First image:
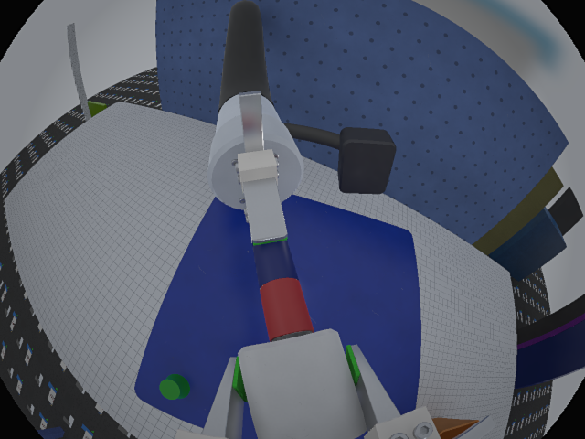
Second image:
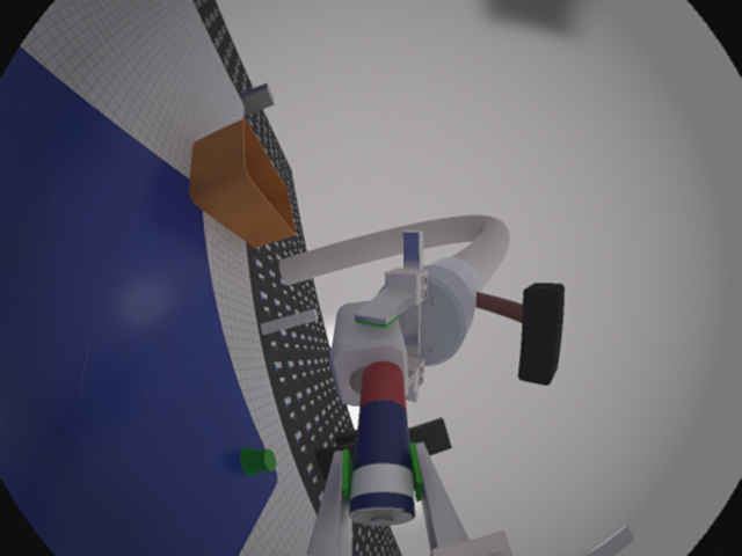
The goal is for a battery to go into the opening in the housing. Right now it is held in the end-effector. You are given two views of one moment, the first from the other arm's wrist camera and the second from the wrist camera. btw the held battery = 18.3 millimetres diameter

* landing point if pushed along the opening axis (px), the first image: x=292, y=340
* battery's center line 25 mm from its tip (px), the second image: x=382, y=418
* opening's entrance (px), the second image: x=369, y=383
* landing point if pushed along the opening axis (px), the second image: x=382, y=374
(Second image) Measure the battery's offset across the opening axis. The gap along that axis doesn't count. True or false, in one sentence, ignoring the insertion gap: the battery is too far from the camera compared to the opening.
False, it is not too far from the camera.
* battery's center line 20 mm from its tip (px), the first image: x=281, y=294
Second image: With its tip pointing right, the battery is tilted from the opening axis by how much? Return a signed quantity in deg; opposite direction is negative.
+4.4
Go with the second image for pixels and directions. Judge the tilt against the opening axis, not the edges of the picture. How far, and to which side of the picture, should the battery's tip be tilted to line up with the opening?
4.4° to the left
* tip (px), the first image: x=292, y=337
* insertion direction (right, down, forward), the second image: [-0.04, -0.33, 0.94]
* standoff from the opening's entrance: 1 mm
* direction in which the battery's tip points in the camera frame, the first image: [0.24, 0.71, -0.67]
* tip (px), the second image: x=382, y=376
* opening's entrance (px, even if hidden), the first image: x=282, y=343
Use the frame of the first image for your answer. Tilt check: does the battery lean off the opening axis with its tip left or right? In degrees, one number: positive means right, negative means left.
+0.3
